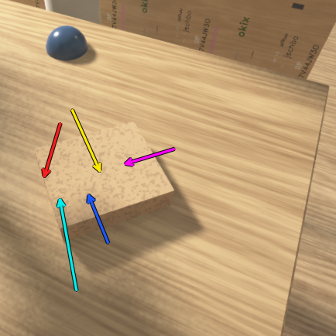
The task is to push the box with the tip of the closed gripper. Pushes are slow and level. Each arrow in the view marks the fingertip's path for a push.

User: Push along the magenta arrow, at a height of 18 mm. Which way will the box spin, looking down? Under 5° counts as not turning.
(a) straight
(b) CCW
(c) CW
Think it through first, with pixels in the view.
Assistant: The push goes from (174, 149) to (125, 163).
In the view, it goes mostly left.
The center of mass is at (101, 176). Projected to the push's height, it's at (101, 171).
The push's line passes through the center of mass.
Pushing left, through the center of mass, slides it with almost no turn.
Answer: a
